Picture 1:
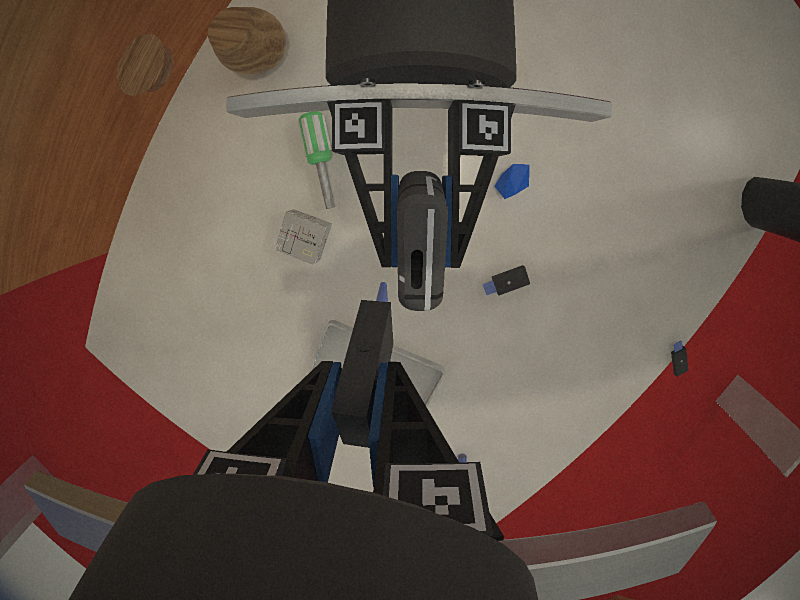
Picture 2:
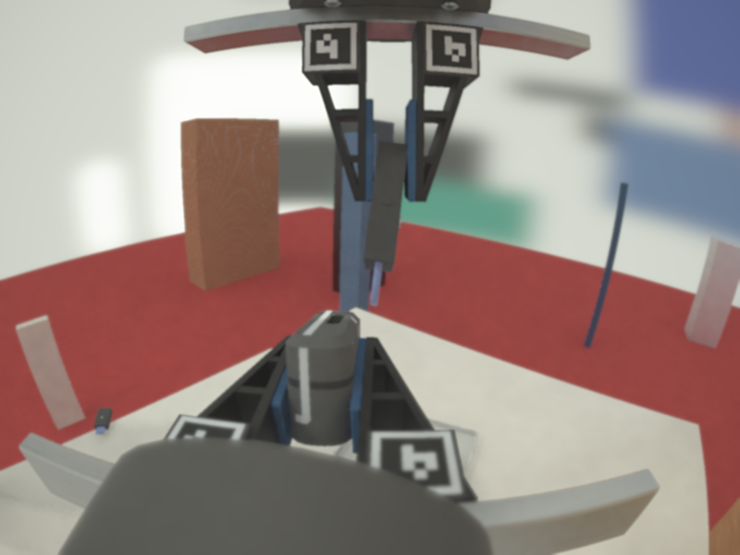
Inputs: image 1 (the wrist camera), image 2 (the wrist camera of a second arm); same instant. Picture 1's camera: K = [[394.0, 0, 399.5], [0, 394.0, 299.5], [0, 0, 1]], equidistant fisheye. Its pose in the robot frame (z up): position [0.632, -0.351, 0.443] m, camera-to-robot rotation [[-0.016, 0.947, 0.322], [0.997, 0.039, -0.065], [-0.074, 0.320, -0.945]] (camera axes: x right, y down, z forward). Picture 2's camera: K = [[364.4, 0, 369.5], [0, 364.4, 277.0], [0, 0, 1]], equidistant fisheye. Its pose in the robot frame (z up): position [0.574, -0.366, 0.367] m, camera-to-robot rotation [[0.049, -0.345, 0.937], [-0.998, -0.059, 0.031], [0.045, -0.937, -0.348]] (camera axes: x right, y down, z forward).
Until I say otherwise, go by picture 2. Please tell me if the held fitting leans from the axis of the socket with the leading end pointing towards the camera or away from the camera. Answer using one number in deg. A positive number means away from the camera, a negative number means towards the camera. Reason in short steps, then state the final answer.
If it were straight, the held fitting would be seen about 83° from end-on
It's seen about 94° from end-on
Its rear end leans 94 - 83 = 11° away from the camera, so its leading end points towards the camera
Final answer: -11

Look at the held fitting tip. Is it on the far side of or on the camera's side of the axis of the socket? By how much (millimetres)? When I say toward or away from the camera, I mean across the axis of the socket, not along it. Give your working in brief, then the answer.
Picture 2: leading end at (373, 304), socket at (335, 319)
Picture 1: leading end at (384, 295), socket at (416, 270)
Let g be the gap along the axis, d the offset away from picture 2's camera, and s the offset to the right in picture 2
s ≈ 11.0 mm
In picture 2 it looks 4.3 mm out along the axis: 0.99 g + 0.17 d - 0.01 s = 4.3
In picture 1 it looks 8.0 mm out along the axis: 0.52 g + 0.85 d + 0.03 s = 8.0
Solving: g = 3.2 mm, d = 7.0 mm
Final answer: Far side, 7.0 mm

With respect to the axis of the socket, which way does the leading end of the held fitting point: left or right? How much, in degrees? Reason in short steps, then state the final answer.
Leading end at (373, 304)
30 mm back along its center line: (386, 208)
If it were straight, that would be at (373, 203)
The difference has a component of 13.4 px right
At about 3.28 px/mm, that's 13.4 / 3.28 = 4.1 mm
Its rear end leans asin(4.1 / 30) = 8° that way, so its leading end points left
Final answer: Left, 8 degrees

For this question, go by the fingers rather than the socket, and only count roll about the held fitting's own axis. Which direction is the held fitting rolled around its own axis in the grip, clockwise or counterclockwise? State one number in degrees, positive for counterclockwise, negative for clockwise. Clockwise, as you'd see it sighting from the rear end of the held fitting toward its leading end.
0
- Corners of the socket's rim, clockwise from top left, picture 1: (411, 249), (423, 249), (422, 289), (410, 288)
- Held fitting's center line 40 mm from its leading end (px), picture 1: (359, 404)
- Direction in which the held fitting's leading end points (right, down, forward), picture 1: [0.14, -0.72, 0.67]
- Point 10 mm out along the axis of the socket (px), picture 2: (335, 283)
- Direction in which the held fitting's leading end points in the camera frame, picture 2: [-0.13, 0.98, -0.13]
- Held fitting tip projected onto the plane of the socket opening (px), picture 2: (373, 315)
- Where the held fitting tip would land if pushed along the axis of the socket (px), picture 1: (385, 290)

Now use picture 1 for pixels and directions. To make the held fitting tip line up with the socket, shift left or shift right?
Right
